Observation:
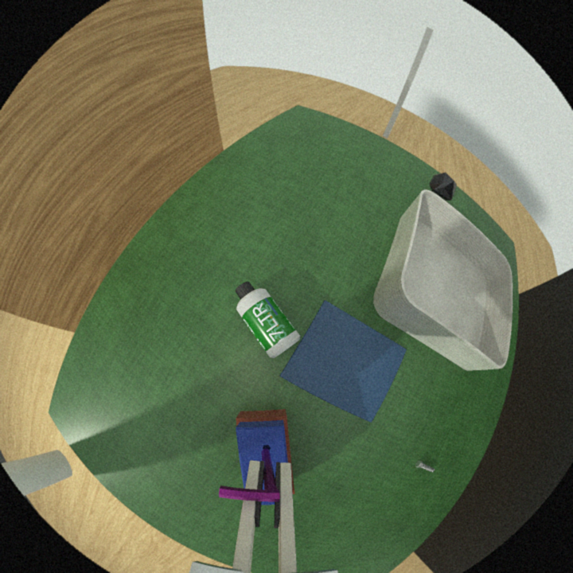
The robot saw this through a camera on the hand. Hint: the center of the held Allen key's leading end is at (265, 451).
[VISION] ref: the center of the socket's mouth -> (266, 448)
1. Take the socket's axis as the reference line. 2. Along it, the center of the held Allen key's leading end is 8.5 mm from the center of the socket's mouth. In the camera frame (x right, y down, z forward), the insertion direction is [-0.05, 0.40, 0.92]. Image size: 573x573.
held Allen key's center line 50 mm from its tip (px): (270, 487)
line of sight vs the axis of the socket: 20.9 deg
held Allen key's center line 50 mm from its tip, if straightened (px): (260, 489)
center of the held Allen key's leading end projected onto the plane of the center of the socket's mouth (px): (266, 447)
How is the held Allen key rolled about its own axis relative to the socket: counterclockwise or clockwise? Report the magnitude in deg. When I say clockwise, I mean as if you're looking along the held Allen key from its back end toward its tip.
Hard to tell from this view: somewhere between 33.0 deg clockwise and 2.0 deg counterclockwise. A closer look or another angle would help.
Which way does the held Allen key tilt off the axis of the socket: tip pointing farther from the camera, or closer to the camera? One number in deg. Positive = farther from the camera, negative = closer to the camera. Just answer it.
1.9
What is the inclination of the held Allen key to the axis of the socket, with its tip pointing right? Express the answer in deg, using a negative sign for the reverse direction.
-4.6
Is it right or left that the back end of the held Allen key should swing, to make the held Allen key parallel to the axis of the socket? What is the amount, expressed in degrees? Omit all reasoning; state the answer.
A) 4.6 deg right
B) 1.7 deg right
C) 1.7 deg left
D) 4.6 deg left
D
